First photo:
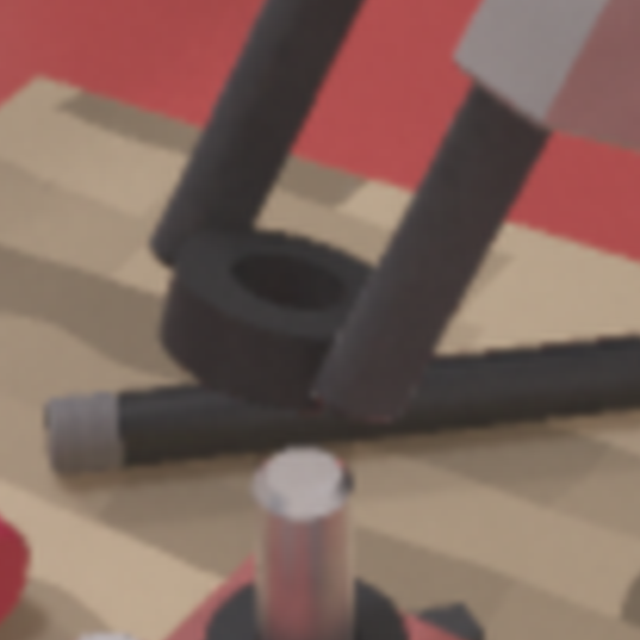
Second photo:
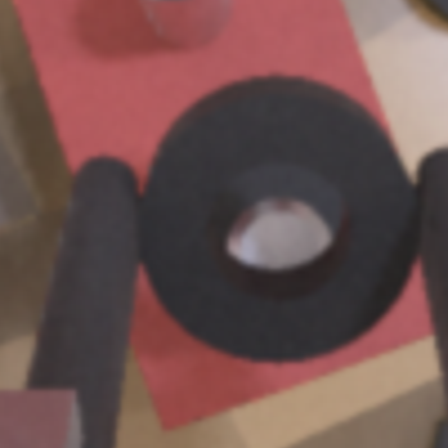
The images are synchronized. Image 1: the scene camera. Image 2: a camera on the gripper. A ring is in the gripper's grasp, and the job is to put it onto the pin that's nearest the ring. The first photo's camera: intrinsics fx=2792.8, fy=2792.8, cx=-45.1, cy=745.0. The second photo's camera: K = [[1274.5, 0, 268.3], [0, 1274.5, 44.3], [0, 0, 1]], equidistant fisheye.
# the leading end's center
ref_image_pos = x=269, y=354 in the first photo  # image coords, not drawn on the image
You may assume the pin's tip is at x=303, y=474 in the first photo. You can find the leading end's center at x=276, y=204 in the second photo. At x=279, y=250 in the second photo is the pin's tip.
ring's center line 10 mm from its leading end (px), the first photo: x=286, y=292
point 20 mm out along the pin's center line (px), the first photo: x=301, y=372
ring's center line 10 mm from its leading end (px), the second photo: x=278, y=229
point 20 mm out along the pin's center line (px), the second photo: x=279, y=249
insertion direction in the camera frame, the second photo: [0.01, 0.17, 0.99]
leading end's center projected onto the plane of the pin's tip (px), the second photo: x=276, y=211
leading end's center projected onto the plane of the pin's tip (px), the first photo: x=273, y=490
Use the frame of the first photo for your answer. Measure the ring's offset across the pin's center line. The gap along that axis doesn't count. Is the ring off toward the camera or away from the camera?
toward the camera
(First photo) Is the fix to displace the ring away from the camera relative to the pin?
Yes
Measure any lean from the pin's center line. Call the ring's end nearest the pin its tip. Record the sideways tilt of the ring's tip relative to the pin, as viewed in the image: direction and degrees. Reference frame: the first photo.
Left, 15°
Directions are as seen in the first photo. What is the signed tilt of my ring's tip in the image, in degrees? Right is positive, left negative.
-15°
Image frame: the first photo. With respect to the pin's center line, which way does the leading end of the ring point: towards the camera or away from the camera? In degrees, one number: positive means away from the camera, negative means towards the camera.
-13
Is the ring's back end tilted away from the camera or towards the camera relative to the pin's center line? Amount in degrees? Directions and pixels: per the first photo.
13° away
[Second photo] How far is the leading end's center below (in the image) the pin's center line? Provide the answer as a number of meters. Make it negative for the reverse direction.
-0.0056
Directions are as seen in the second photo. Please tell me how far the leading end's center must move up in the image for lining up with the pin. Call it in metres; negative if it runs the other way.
-0.0056
